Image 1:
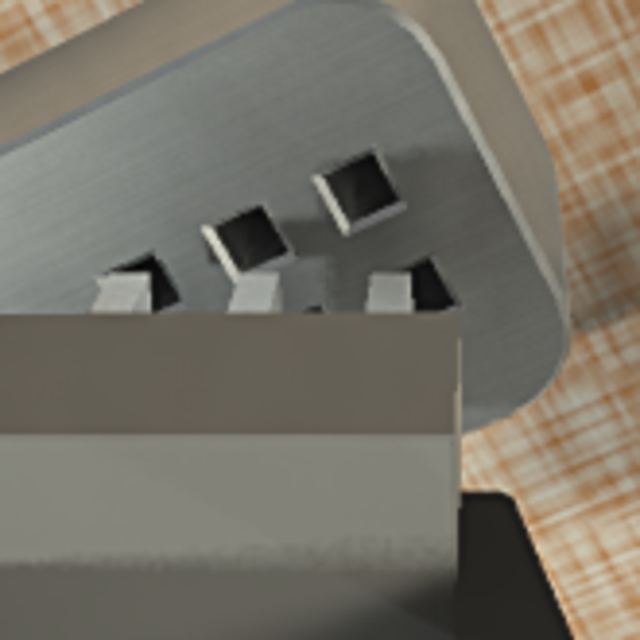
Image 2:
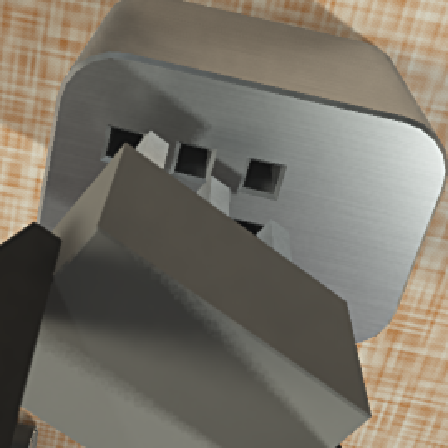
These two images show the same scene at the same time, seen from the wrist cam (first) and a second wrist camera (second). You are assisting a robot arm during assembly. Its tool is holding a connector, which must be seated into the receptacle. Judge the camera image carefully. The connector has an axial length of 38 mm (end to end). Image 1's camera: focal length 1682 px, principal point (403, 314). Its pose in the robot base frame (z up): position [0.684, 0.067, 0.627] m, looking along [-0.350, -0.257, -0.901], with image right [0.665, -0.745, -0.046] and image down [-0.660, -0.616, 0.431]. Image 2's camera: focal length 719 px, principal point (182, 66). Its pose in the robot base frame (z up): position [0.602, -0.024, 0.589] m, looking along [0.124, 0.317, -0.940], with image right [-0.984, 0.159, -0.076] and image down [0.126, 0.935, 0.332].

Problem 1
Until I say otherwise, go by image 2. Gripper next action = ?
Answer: Turn the connector 25° counterclockwise, as seen from its tail end. Shift the connector 0.1 cm left and 0.1 cm farther from the camera. Then push it straight in.
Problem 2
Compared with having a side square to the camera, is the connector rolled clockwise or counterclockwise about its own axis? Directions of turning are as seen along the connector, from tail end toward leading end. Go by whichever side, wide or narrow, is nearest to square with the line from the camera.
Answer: Clockwise
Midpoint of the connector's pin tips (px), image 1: (264, 350)
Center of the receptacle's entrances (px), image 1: (279, 294)
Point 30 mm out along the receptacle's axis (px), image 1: (238, 450)
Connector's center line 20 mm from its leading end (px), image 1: (235, 460)
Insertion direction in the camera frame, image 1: [0.05, -0.43, 0.90]
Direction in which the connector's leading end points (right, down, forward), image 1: [0.05, -0.43, 0.90]
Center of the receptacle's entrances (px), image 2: (185, 193)
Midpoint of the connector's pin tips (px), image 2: (190, 215)
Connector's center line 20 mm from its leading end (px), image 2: (180, 294)
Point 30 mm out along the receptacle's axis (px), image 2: (168, 306)
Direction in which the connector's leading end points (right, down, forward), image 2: [0.08, -0.33, 0.94]
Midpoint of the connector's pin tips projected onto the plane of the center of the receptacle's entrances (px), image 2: (193, 188)
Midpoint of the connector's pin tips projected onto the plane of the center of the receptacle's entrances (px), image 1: (275, 309)
